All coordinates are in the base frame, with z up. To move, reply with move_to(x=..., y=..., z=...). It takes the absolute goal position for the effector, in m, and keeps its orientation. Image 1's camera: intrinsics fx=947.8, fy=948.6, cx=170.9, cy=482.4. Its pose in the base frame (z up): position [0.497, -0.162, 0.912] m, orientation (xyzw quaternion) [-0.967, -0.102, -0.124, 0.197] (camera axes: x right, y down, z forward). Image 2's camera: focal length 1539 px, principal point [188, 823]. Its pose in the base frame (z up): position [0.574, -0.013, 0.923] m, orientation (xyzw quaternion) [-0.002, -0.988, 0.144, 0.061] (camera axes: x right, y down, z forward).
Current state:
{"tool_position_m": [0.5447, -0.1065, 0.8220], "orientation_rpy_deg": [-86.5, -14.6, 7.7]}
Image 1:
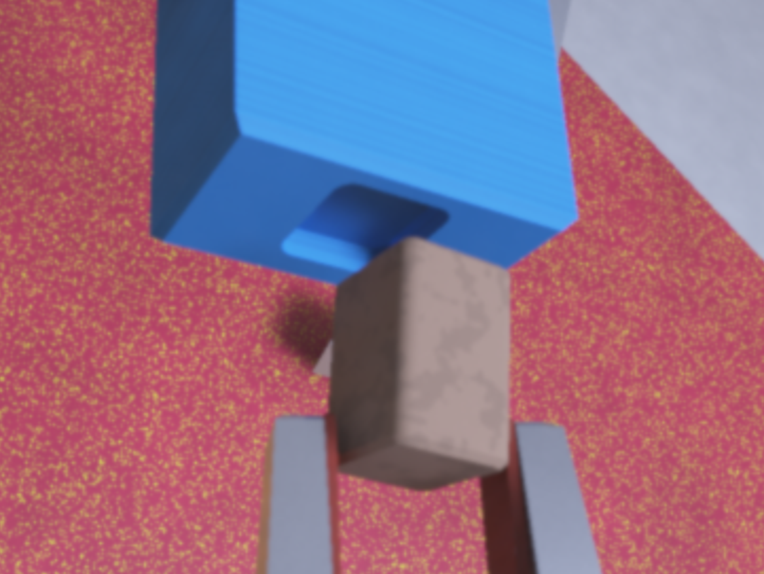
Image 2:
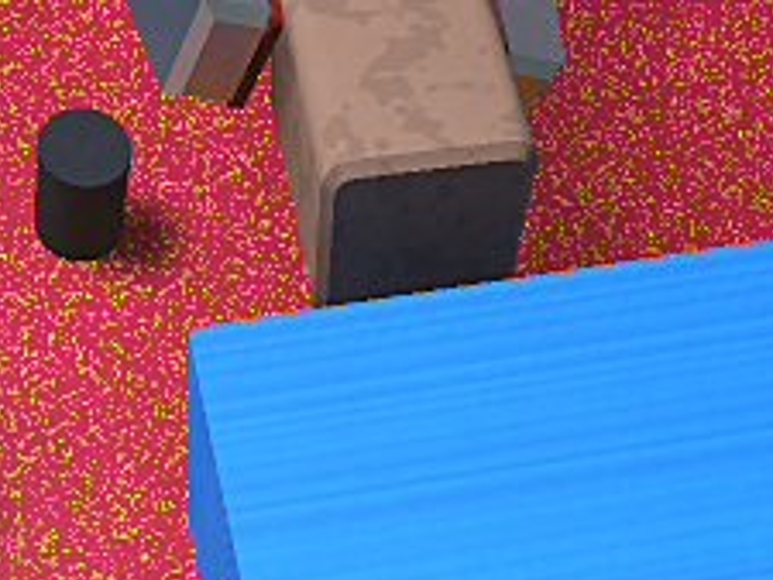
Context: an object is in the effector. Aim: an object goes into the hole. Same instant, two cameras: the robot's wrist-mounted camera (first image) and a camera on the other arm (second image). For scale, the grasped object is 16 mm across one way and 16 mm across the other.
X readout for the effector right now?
0.5447
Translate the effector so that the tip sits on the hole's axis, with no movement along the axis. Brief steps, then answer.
Now at [0.5447, -0.1065, 0.8220]
Move by [-0.0047, -0.0004, -0.0048]
x: 0.5447 - 0.0047 = 0.5400
y: -0.1065 - 0.0004 = -0.1069
z: 0.8220 - 0.0048 = 0.8172
=> move_to(x=0.5400, y=-0.1069, z=0.8172)
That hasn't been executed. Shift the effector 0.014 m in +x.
move_to(x=0.5587, y=-0.1065, z=0.8220)
